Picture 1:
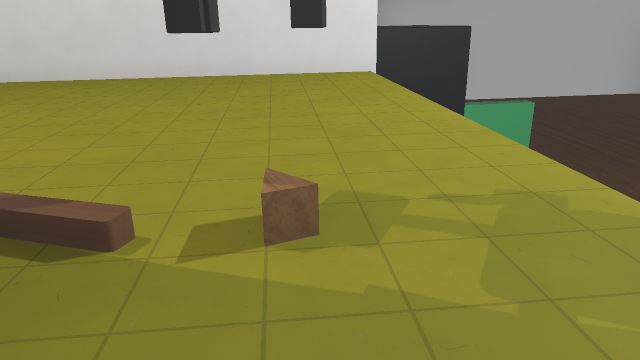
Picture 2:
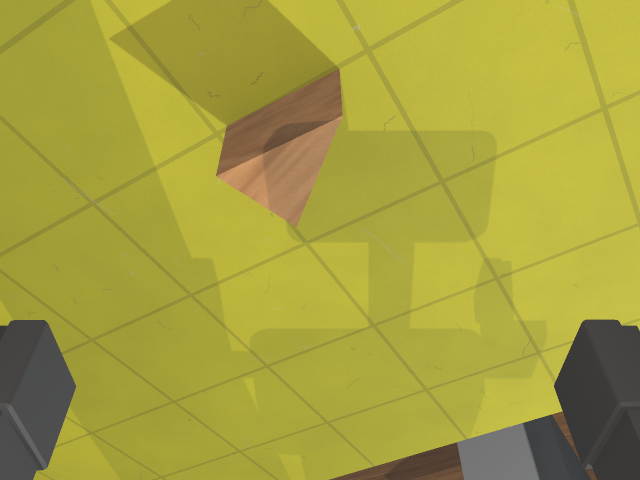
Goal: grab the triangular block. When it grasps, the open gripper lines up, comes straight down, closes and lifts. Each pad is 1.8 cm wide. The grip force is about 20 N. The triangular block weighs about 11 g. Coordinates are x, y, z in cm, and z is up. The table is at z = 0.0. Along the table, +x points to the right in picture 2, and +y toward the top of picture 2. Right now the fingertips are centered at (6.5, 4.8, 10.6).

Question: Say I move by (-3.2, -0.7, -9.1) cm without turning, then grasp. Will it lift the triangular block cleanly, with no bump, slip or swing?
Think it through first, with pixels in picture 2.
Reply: Open fingertips: (60, 135) and (367, 135)
Their height above the table: 1.4 cm
Way in: clear.
The fingers overlap it by 1.5 cm from their tips.
Width at the pads: 2.5 cm
Once gripped, the pads press on it about 20° from head-on.
Weight: about 11 g
Center of mass: (285, 149), 0.5 cm horizontally from the middle of where it's gripped
The pads can hold that.
Answer: Yes

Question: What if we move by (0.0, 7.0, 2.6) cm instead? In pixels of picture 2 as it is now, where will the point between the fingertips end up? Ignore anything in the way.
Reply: (311, 71)

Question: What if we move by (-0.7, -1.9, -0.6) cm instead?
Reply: (284, 389)

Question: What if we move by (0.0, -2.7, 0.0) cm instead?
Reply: (316, 429)

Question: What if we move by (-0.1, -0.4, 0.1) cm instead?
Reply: (308, 374)

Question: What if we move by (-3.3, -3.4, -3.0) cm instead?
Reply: (191, 344)

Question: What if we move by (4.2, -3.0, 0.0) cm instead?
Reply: (502, 437)

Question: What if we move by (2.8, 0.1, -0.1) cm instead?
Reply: (464, 343)

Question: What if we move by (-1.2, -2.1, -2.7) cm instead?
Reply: (266, 319)
